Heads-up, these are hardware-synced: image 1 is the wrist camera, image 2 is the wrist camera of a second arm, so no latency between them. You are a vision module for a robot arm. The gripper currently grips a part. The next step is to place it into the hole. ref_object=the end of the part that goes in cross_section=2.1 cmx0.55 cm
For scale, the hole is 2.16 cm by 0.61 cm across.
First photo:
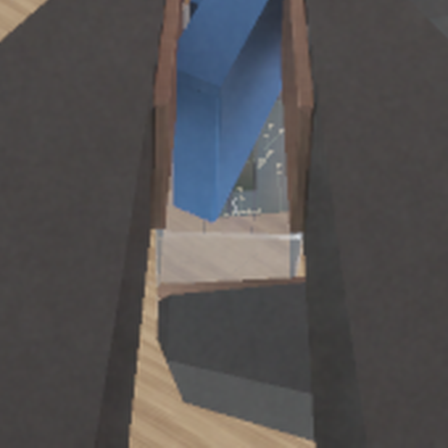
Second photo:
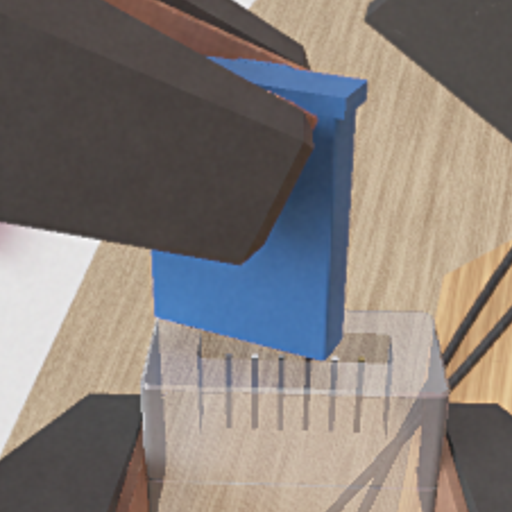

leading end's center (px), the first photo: (231, 140)
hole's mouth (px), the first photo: (233, 110)
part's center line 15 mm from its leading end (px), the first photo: (235, 68)
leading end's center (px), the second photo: (247, 328)
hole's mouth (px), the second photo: (295, 345)
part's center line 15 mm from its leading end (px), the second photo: (247, 205)
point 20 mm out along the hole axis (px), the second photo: (300, 180)
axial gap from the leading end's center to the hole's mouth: 2 mm
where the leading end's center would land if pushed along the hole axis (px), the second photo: (247, 343)
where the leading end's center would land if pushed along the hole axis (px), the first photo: (230, 149)
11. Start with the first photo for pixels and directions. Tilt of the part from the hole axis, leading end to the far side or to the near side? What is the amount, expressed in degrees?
0°
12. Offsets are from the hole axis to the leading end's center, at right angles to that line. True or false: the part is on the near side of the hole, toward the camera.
True
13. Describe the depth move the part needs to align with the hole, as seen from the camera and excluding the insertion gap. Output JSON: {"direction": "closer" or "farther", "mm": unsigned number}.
{"direction": "farther", "mm": 5}
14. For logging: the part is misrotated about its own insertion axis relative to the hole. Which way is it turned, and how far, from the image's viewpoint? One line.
clockwise 23 degrees
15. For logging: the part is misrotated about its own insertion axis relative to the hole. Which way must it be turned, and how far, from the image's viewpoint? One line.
counterclockwise 23 degrees
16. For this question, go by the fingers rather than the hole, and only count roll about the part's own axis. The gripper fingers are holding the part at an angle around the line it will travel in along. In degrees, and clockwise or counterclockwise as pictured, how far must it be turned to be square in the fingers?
23 degrees, counterclockwise
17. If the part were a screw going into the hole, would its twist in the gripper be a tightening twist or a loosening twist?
It would be a tightening twist of 23 degrees.
